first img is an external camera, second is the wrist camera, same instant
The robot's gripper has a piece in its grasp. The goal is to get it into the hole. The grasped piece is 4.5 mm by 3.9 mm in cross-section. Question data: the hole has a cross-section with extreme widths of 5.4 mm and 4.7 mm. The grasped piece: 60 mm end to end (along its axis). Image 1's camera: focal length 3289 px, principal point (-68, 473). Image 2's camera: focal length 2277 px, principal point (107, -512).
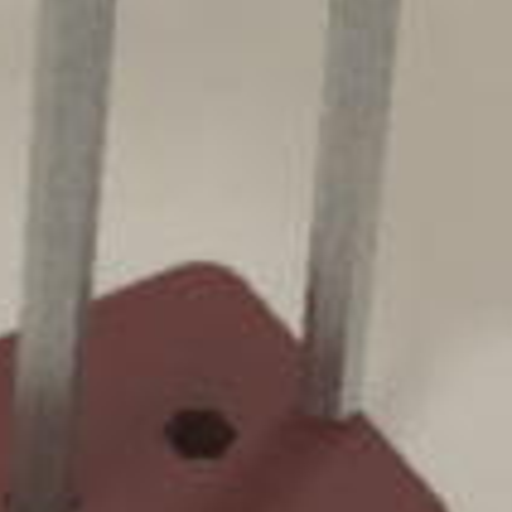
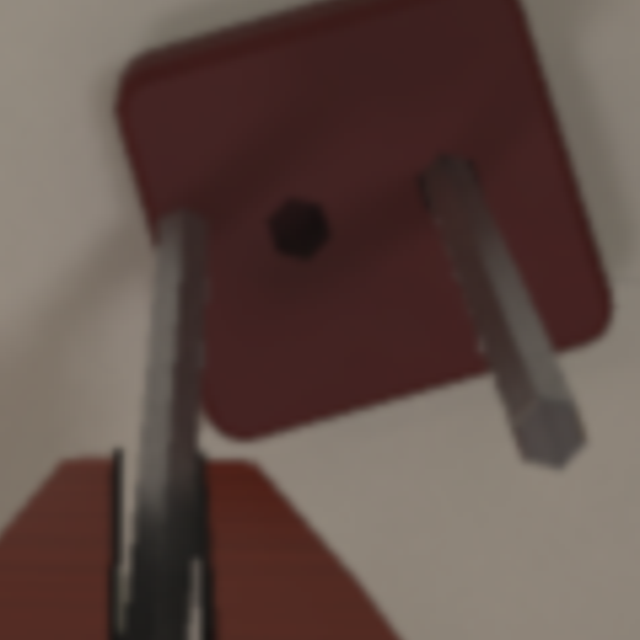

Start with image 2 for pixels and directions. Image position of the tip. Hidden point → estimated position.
(183, 232)
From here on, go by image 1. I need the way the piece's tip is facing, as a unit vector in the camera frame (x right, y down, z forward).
[0.00, 0.79, 0.62]
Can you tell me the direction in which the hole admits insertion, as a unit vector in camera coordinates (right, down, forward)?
[-0.02, 0.67, 0.74]
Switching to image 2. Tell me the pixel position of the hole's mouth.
(299, 228)
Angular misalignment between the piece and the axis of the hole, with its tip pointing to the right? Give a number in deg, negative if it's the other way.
1
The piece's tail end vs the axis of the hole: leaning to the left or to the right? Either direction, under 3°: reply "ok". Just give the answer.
ok
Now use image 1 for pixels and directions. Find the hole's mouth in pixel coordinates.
(199, 433)
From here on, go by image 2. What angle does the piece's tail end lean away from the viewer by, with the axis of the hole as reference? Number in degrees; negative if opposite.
10
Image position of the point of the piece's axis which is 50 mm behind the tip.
(158, 616)
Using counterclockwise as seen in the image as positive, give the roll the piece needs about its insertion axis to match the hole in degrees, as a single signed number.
17
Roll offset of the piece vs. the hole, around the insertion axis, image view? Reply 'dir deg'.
cw 17
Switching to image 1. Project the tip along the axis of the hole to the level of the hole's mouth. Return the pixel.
(327, 410)
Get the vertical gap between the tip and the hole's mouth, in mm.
0.5 mm
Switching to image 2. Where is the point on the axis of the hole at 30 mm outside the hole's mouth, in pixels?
(316, 351)
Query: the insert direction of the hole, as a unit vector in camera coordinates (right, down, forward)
[0.05, 0.05, 1.00]
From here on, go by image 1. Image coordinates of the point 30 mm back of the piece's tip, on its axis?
(362, 26)
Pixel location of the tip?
(328, 405)
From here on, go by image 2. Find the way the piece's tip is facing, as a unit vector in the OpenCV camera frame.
[0.06, -0.13, 0.99]
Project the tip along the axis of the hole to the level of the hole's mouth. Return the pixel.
(183, 230)
